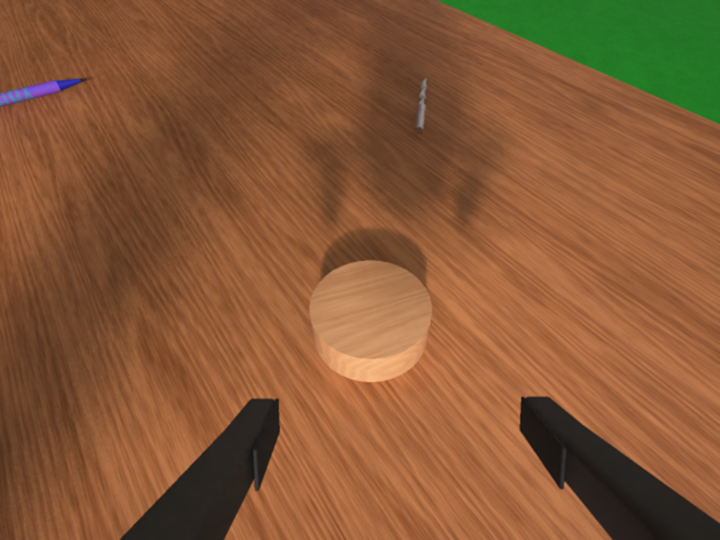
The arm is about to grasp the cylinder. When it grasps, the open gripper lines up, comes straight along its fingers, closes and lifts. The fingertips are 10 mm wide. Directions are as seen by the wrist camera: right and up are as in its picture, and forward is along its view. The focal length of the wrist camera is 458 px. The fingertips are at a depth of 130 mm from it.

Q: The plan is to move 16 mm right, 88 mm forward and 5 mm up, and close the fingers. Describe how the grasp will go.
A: A finger hits the cylinder on the way in.

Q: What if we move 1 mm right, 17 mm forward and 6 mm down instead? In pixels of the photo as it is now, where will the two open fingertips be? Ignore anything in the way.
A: (291, 417) and (504, 415)

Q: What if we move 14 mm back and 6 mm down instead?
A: (269, 454) and (538, 452)
